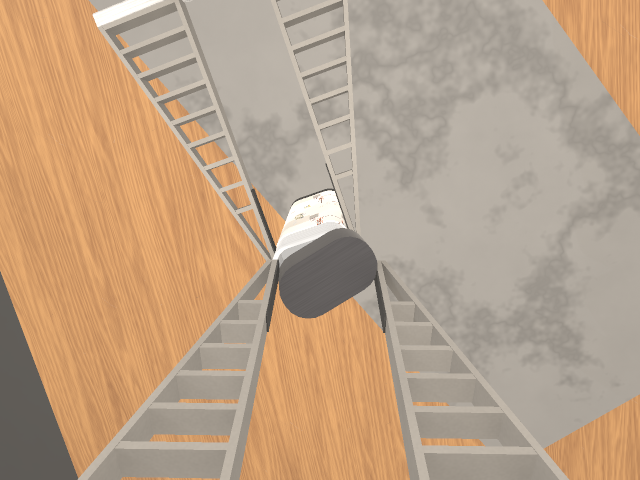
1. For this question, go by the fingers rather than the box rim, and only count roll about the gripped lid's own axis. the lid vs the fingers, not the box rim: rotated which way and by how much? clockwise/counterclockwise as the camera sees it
counterclockwise, 31.1°
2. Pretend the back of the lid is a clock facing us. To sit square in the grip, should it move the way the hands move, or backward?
It should move the way the hands move, 31.1°.
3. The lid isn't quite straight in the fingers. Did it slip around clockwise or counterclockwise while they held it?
It slipped around counterclockwise, 31.1 degrees.
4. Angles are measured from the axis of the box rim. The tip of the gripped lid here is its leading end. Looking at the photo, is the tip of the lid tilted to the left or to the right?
To the left.
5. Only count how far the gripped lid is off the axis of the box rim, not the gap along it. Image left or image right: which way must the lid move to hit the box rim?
Image left
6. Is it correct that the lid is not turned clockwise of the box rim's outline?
Yes
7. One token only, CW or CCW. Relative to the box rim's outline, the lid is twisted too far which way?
CCW
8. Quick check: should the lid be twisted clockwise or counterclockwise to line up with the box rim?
clockwise
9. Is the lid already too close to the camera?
Yes
